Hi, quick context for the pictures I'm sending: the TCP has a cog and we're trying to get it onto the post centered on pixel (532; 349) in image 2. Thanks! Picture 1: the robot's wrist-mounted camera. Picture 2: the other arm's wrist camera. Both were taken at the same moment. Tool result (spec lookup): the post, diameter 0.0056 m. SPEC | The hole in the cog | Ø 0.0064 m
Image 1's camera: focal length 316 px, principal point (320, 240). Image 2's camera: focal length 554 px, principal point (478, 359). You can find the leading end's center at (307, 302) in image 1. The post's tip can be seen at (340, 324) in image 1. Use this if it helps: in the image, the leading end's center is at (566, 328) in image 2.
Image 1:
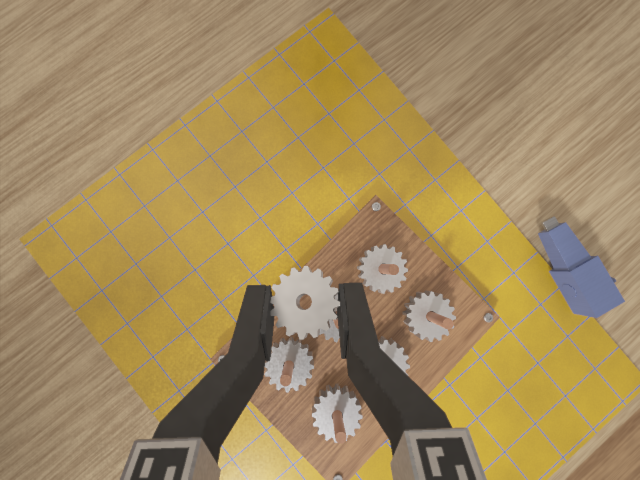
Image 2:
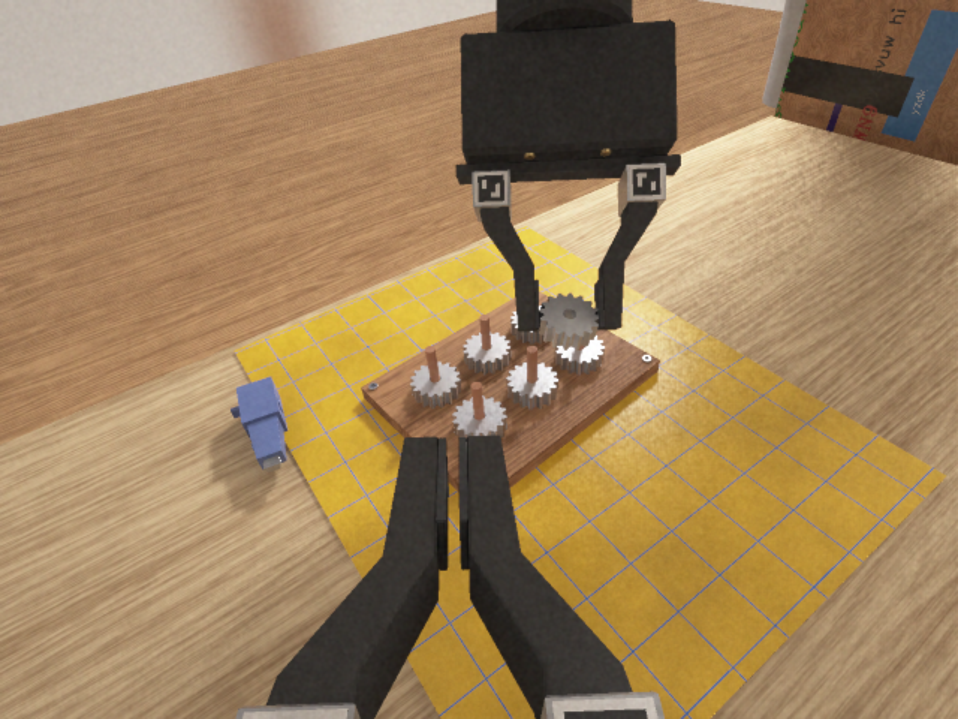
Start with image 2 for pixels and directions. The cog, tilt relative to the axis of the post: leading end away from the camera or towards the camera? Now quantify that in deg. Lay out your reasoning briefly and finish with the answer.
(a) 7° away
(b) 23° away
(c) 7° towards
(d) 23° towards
Leading end at (566, 328)
10 mm back along its center line: (569, 313)
If it were straight, that would be at (567, 311)
The difference has a component of 1.7 px towards the camera
At about 1.33 px/mm, that's 1.7 / 1.33 = 1.3 mm
Its back end leans asin(1.3 / 10) = 7° that way, so its leading end points away from the camera
=> a

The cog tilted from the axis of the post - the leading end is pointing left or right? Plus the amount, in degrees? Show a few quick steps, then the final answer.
Leading end at (566, 328)
10 mm back along its center line: (569, 313)
If it were straight, that would be at (567, 311)
The difference has a component of 2.7 px right
At about 2.19 px/mm, that's 2.7 / 2.19 = 1.2 mm
Its back end leans asin(1.2 / 10) = 7° that way, so its leading end points left
=> Left, 7°

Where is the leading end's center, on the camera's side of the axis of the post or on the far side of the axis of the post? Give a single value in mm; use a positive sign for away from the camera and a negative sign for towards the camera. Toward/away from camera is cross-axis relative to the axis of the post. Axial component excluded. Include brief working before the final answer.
Leading end at (566, 328), post at (532, 349)
Gap along the axis ≈ 25.5 mm
Pushed straight on, it lands at (564, 367)
Its miss has a component of 17.6 px towards the camera
Scale that way ≈ 1.3 px/mm
Offset = 17.6 / 1.3 = 13.5 mm
=> -13.5
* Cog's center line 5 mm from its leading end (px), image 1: (305, 302)
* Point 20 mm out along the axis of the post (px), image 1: (344, 332)
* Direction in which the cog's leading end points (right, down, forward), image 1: [0.09, 0.21, 0.97]
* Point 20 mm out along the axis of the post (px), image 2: (531, 319)
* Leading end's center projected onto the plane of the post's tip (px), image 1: (307, 296)

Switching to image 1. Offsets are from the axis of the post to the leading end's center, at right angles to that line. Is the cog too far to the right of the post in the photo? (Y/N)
N

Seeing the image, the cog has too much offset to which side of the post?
The left
